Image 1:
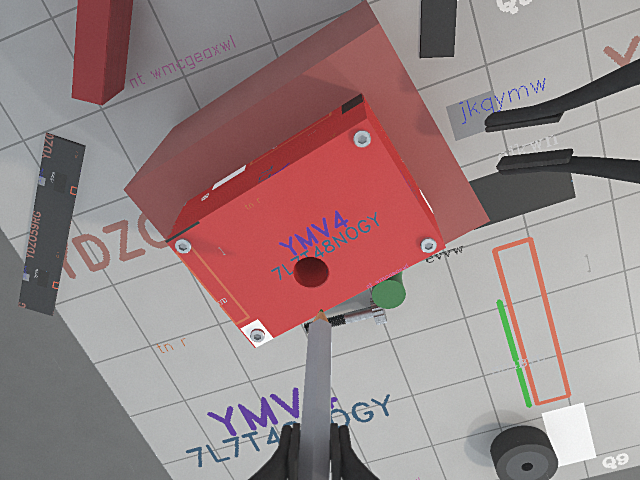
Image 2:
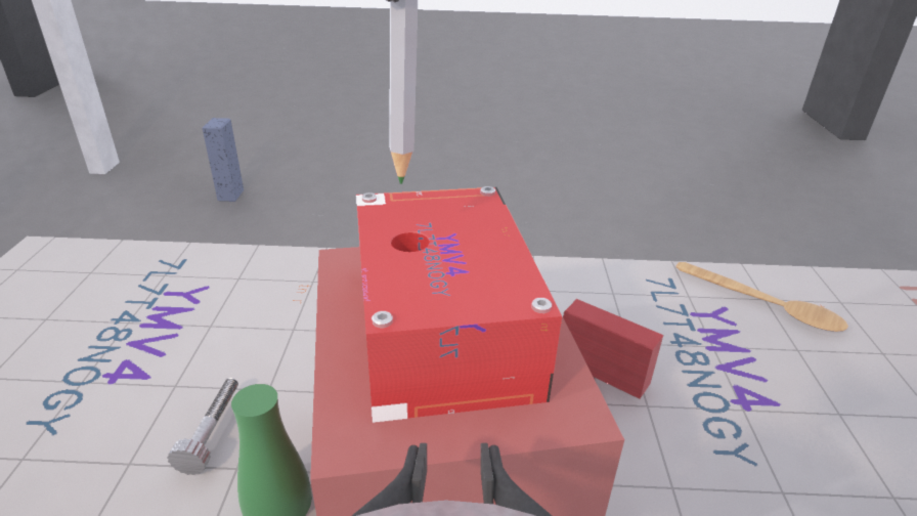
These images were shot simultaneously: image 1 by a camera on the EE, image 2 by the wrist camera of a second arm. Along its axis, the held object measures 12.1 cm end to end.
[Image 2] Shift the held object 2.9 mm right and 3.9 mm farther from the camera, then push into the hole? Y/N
No. Tilt the held object's rear end 2 degrees left, pivoting on its leading end. Then make that move, and guide it straight in.
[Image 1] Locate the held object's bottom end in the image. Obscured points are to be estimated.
(321, 310)
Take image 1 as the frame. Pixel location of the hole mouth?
(310, 272)
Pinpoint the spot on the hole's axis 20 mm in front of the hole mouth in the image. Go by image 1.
(309, 298)
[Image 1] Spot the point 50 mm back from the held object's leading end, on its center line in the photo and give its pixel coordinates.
(317, 395)
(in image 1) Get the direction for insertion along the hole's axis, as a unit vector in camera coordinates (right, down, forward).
[0.01, -0.45, 0.89]
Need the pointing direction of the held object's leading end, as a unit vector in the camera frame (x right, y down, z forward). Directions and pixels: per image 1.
[0.03, -0.42, 0.91]
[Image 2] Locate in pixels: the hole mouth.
(410, 241)
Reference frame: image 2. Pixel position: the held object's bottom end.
(401, 183)
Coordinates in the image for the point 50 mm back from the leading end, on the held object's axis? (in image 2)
(403, 41)
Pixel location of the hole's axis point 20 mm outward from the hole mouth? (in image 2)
(409, 195)
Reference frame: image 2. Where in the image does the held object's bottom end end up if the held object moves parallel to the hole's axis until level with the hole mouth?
(403, 246)
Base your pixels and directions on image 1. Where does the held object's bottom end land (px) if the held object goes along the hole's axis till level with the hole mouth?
(322, 274)
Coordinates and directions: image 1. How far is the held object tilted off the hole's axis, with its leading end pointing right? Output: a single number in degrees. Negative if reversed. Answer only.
1
